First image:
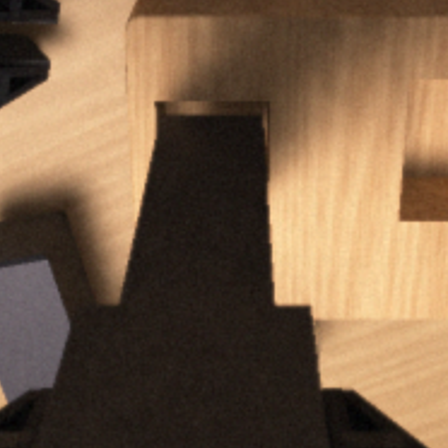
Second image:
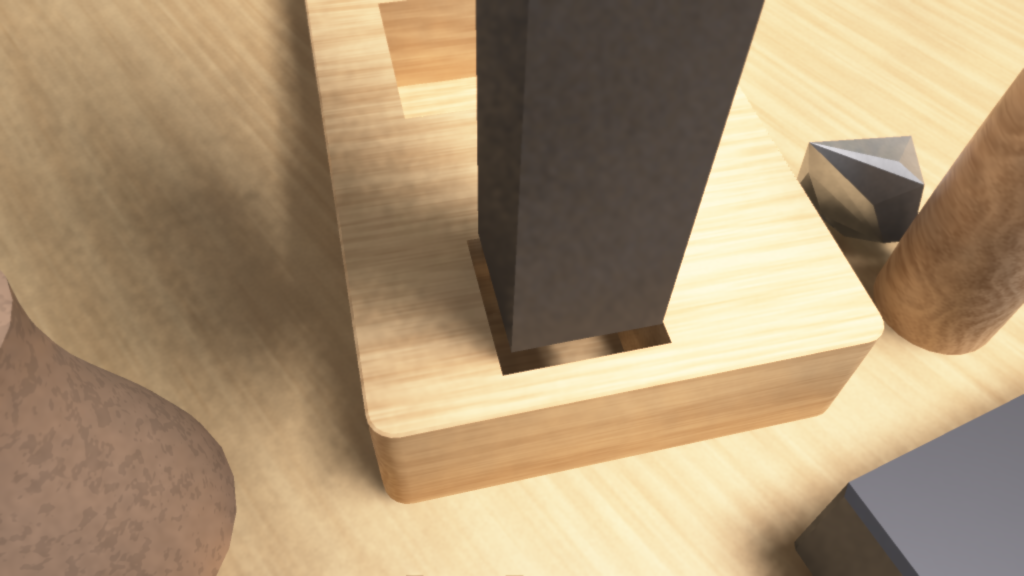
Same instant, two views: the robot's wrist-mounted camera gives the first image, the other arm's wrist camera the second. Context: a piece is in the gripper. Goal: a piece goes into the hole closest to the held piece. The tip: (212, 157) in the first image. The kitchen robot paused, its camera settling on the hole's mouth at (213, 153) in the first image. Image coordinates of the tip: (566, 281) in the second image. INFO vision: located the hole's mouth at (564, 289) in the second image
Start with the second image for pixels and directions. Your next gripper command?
It's lined up and straight, so guide it straight in.
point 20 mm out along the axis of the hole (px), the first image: (210, 196)
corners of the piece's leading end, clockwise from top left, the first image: (166, 116), (258, 116), (257, 197), (169, 197)
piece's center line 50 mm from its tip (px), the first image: (203, 288)
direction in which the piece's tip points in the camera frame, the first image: [0.00, -0.37, 0.93]
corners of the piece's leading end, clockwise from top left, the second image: (486, 241), (609, 221), (651, 323), (517, 348)
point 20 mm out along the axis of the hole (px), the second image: (576, 202)
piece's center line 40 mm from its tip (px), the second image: (594, 69)
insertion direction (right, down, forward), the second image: [-0.03, 0.59, 0.80]
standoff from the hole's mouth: 2.2 mm
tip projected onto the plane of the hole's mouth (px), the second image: (564, 289)
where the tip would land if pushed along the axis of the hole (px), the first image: (213, 153)
